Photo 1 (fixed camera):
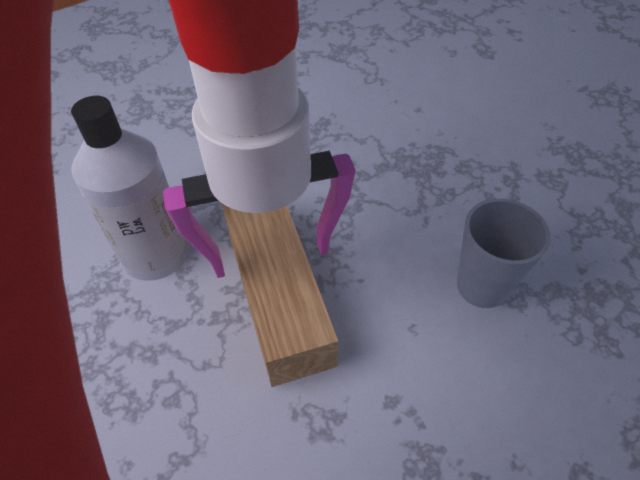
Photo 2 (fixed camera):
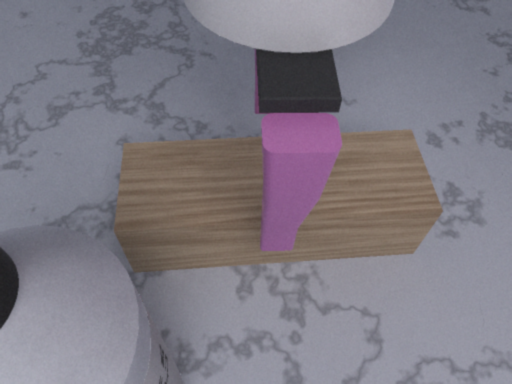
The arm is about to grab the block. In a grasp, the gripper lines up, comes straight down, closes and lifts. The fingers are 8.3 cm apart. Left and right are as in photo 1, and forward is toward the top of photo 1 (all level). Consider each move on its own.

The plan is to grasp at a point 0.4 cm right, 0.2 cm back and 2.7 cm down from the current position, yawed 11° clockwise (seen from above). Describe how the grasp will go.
It's held firmly, and lifts cleanly.

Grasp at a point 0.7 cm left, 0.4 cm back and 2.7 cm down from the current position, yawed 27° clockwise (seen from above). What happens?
A finger hits the block on the way in.

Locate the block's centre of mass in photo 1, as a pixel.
(276, 280)

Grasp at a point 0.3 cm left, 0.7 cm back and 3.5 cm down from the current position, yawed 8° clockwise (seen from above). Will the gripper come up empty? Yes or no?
No

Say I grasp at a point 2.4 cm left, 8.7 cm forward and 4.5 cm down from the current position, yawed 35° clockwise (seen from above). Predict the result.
A finger catches its edge, and pushes it aside.

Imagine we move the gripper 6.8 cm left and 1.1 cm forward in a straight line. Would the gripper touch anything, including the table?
No

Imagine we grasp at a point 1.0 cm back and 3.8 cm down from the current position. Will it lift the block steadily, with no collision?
Yes.

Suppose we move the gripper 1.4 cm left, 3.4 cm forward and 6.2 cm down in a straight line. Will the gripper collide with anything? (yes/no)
yes

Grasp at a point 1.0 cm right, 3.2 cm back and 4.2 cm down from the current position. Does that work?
Yes.

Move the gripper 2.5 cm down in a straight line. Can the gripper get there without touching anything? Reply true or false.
true

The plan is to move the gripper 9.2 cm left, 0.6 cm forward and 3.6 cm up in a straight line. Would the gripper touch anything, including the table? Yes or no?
No

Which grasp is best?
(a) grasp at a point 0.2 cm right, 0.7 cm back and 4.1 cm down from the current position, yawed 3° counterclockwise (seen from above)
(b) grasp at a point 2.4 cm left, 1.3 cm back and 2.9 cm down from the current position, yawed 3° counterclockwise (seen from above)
(a)

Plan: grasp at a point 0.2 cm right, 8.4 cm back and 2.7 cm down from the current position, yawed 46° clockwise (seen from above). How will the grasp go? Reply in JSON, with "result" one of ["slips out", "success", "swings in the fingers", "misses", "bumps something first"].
{"result": "slips out"}

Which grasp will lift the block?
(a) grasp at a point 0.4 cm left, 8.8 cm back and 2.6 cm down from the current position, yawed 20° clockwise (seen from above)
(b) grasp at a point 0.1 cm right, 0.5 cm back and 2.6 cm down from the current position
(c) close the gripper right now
(b)
